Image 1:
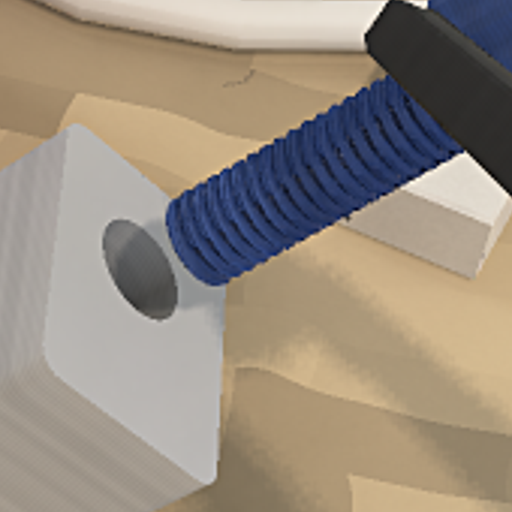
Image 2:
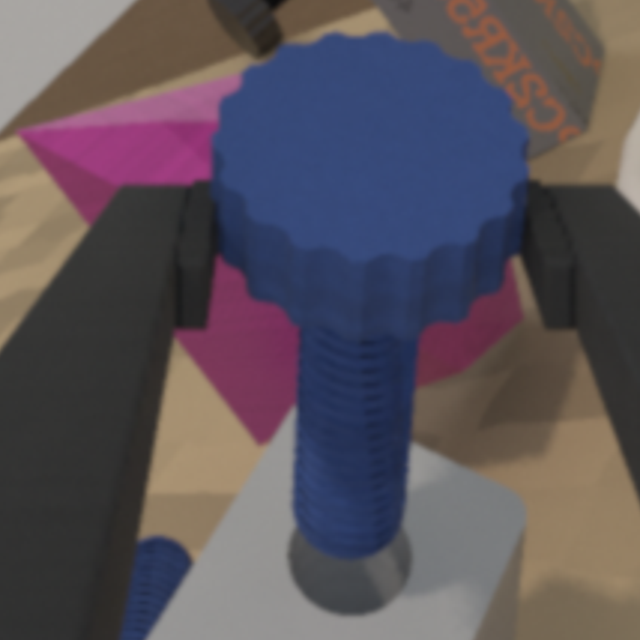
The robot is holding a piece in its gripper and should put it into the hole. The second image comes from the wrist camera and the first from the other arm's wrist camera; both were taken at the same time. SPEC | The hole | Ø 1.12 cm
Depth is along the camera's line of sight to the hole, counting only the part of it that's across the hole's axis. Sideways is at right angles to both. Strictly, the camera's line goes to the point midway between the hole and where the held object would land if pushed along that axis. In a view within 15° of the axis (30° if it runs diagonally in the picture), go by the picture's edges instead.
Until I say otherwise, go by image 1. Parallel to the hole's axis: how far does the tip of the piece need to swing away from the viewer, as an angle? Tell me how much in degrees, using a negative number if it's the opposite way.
1.5

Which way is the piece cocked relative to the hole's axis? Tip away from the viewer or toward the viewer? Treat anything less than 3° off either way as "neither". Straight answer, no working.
neither

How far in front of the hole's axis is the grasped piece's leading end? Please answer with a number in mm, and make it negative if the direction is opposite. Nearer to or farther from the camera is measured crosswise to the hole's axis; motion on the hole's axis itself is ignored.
0.5

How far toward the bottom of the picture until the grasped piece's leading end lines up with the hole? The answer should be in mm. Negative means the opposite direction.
-0.5
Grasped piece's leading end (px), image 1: (195, 243)
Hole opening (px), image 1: (140, 269)
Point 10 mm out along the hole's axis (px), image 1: (217, 224)
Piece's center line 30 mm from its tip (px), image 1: (453, 97)
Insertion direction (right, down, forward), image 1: [-0.72, 0.39, 0.58]
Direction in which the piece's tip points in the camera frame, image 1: [-0.73, 0.39, 0.56]
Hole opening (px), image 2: (349, 554)
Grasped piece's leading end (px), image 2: (348, 509)
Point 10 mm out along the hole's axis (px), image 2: (351, 481)
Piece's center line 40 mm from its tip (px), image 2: (368, 166)
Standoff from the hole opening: 7.2 mm
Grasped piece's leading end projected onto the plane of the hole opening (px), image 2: (347, 561)
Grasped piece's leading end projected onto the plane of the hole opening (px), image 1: (141, 274)
